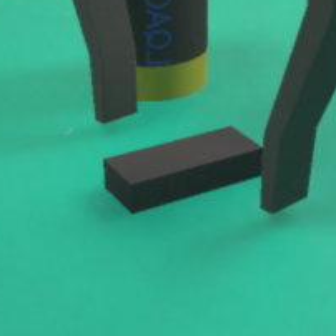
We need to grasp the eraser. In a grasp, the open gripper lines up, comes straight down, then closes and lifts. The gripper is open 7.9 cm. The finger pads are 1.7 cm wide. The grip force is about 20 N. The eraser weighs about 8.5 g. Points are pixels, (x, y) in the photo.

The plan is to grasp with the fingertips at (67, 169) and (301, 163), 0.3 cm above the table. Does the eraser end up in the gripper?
Yes.
